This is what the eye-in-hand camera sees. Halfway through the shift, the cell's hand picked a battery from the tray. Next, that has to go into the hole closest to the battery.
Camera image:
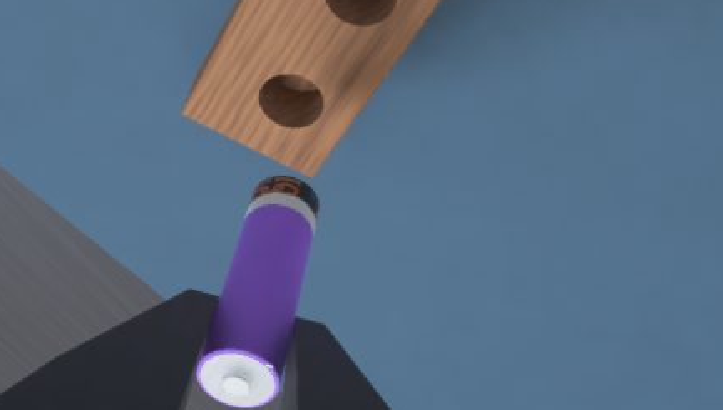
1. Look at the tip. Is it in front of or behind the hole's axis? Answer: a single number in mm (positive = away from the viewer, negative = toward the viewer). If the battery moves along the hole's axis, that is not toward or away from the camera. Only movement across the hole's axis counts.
-5
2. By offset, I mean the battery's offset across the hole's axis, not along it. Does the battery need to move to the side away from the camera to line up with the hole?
Yes
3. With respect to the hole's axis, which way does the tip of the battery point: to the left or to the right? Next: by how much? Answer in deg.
1° right
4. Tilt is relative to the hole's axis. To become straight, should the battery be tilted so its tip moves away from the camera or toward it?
It should be tilted so its tip moves toward the camera.
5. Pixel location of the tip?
x=285, y=202
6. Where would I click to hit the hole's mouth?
x=291, y=101
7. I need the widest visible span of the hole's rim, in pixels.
66
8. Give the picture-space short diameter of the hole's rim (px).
52
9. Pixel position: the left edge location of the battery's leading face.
x=252, y=193
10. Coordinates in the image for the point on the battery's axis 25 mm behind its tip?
x=264, y=281
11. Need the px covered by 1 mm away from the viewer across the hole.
3.3
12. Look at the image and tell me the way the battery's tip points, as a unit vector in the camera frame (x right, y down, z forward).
[0.13, -0.60, 0.79]
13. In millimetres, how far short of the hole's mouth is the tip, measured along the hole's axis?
41 mm
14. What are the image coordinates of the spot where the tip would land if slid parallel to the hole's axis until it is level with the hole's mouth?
x=313, y=90
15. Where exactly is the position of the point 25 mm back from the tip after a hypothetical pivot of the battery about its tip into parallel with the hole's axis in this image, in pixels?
x=264, y=289
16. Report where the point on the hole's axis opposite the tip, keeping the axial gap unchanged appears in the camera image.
x=261, y=213
